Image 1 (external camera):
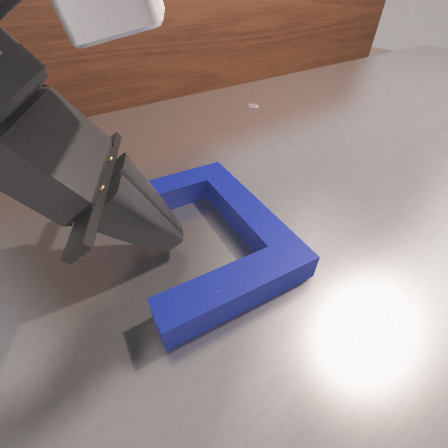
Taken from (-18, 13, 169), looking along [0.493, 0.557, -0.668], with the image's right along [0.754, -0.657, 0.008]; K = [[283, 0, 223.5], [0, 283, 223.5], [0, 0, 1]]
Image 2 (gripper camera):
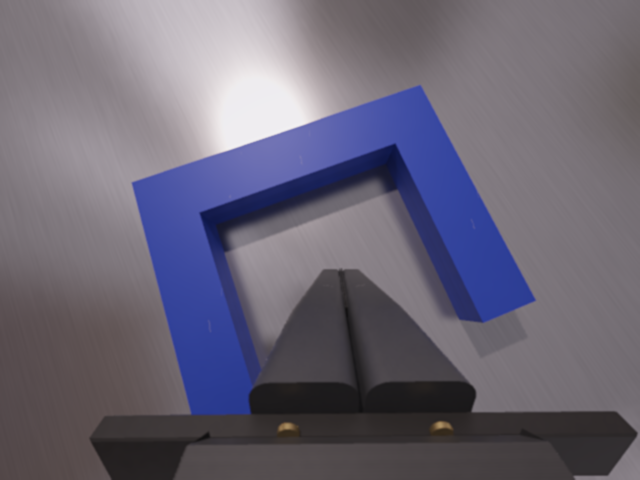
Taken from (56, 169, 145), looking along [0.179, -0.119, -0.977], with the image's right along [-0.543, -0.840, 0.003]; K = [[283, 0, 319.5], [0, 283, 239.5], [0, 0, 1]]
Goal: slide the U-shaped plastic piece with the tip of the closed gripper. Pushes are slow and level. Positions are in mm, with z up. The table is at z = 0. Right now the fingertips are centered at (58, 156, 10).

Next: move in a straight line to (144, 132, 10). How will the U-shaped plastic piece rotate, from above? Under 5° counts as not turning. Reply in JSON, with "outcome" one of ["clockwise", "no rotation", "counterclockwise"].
{"outcome": "no rotation"}
